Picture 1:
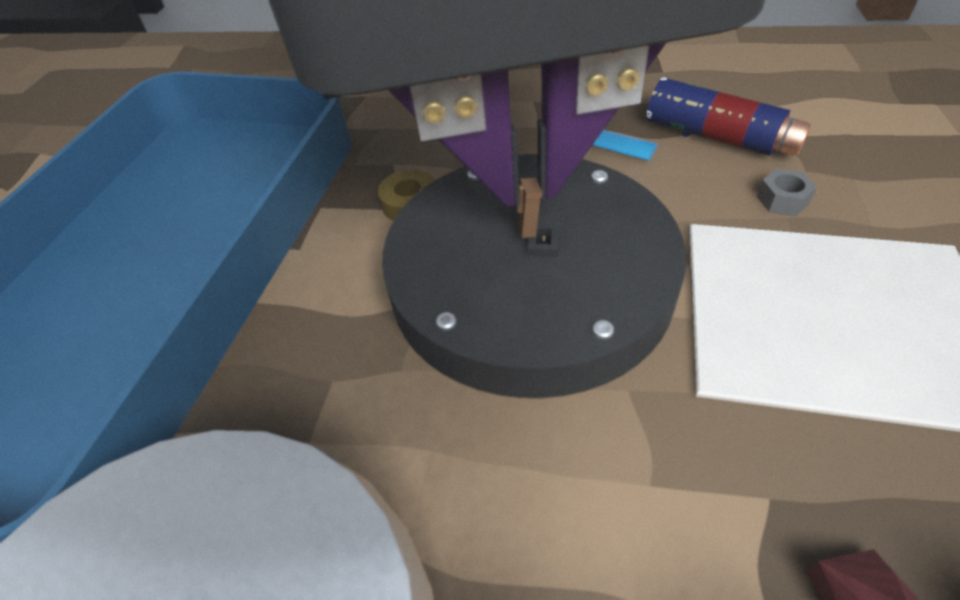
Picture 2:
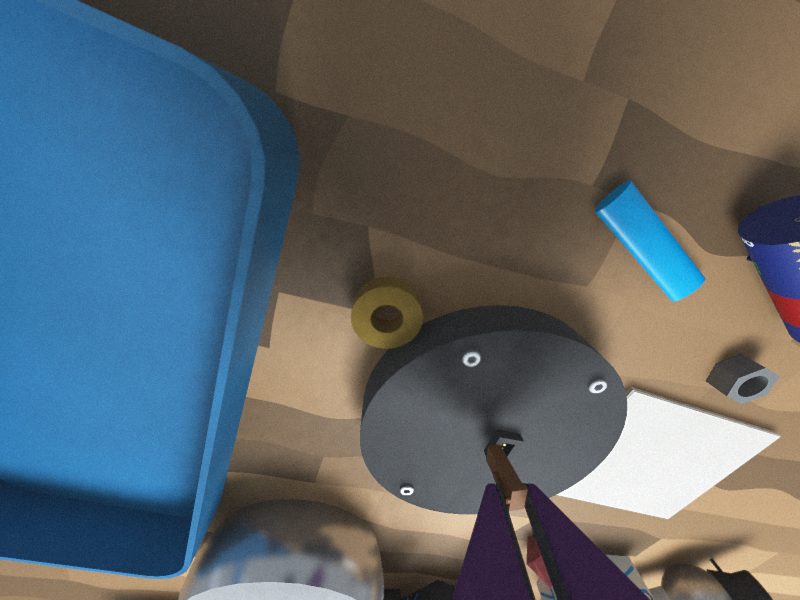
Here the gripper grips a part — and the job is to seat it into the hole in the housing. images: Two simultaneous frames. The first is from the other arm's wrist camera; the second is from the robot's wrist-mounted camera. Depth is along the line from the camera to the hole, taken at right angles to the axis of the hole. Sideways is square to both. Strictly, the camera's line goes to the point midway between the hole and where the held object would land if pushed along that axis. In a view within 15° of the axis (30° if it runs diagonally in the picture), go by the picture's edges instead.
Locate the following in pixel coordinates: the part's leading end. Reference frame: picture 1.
x=526, y=231

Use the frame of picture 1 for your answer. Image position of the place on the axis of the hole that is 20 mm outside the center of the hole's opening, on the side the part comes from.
x=545, y=187

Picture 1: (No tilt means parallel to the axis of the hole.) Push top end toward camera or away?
toward

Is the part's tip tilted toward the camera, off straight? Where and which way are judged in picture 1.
Yes.

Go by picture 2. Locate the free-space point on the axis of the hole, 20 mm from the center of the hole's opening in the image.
x=529, y=511

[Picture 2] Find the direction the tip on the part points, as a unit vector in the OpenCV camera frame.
[-0.13, -0.32, 0.94]

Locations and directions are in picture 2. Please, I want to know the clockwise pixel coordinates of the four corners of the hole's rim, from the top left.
x=503, y=442, x=515, y=444, x=506, y=457, x=494, y=455

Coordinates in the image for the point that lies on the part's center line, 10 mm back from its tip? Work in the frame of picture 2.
x=506, y=477

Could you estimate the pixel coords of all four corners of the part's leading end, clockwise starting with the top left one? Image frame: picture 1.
x=517, y=226, x=531, y=225, x=535, y=237, x=522, y=238

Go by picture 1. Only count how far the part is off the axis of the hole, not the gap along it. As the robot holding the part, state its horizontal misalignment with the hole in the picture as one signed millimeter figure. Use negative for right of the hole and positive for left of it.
+6 mm

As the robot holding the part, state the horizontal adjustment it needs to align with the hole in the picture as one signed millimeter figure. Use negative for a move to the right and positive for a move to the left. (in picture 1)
-6 mm

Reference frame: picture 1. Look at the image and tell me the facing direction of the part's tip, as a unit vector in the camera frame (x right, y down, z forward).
[-0.02, 0.74, 0.67]

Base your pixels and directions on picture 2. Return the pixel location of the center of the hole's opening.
x=504, y=450

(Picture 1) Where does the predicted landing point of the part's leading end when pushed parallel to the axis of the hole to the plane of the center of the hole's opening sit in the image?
x=526, y=235

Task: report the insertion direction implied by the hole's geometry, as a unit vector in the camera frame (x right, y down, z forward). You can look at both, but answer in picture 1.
[0.07, 0.65, 0.76]

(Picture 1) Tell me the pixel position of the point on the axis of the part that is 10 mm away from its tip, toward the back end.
x=529, y=205

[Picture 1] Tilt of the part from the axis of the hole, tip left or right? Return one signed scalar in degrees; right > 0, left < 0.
-5

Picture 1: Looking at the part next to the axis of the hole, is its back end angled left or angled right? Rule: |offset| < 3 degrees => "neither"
Right

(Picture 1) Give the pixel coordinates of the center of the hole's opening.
x=543, y=236

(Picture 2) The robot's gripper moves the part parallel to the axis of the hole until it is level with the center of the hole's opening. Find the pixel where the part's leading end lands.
x=491, y=447

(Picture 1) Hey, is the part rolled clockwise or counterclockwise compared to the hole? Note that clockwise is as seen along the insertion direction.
Counterclockwise

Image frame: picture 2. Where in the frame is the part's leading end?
x=492, y=451

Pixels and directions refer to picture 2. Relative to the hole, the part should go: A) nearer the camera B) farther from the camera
B

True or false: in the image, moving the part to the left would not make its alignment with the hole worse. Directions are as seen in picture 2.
False

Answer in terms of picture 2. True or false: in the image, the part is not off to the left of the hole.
False
